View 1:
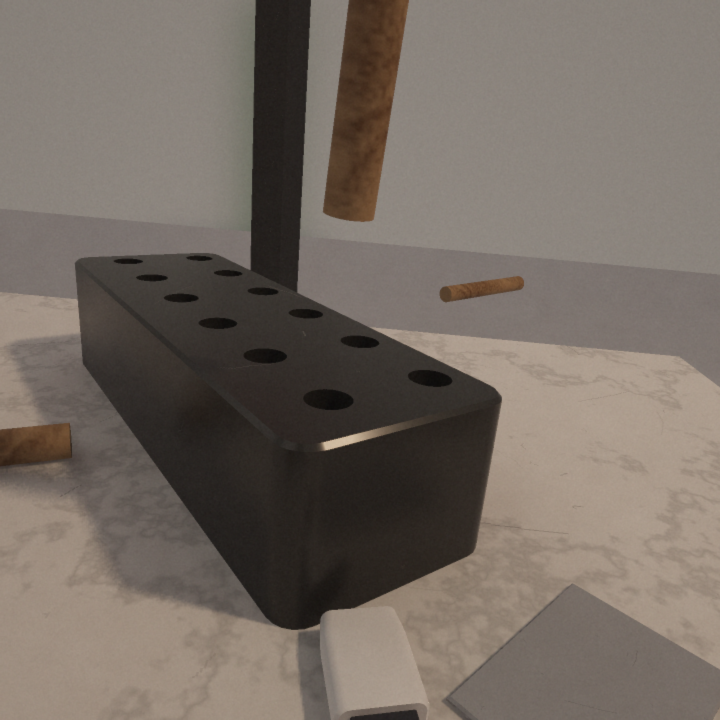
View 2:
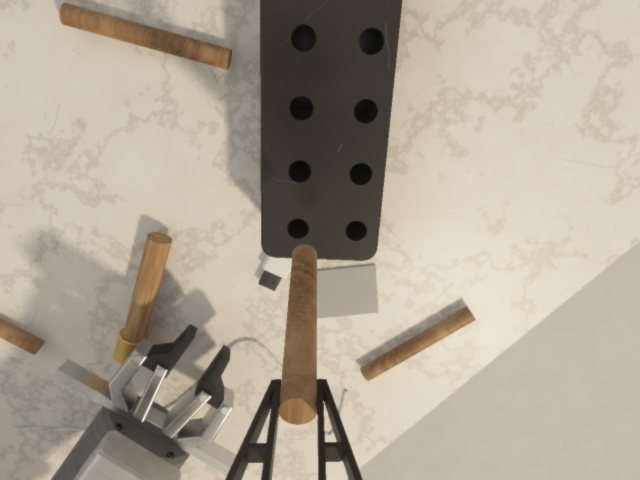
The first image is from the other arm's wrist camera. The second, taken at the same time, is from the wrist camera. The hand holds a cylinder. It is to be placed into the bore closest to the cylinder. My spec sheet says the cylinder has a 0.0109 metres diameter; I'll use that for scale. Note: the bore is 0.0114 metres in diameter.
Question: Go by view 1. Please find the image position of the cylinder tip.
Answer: [348, 214]

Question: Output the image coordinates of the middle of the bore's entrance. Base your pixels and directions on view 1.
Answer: [328, 399]

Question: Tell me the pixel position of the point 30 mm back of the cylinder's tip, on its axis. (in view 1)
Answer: [370, 56]

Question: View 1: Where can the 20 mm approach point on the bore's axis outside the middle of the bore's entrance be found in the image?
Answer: [334, 313]

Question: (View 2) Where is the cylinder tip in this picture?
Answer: [304, 254]

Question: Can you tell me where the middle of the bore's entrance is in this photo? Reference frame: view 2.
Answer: [298, 228]

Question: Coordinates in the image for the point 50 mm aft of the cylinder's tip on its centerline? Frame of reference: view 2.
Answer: [301, 329]

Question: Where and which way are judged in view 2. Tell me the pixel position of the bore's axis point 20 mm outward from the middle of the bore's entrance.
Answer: [296, 243]

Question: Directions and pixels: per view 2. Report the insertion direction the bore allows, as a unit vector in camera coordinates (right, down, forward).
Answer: [-0.01, -0.39, 0.92]

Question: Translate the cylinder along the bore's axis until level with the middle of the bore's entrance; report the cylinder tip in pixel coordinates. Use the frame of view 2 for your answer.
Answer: [306, 223]

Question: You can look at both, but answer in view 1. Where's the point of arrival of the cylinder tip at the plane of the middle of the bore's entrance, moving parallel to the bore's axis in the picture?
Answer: [335, 390]

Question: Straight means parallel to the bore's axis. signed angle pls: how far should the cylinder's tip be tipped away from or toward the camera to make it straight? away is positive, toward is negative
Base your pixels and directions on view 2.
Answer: +7°

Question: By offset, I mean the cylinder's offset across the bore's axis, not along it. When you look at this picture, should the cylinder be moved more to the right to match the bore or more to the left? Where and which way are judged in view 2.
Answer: left

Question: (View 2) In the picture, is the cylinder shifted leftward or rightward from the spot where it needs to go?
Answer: It's shifted rightward.

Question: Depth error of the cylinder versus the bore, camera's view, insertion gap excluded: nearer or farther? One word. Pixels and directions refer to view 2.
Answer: nearer
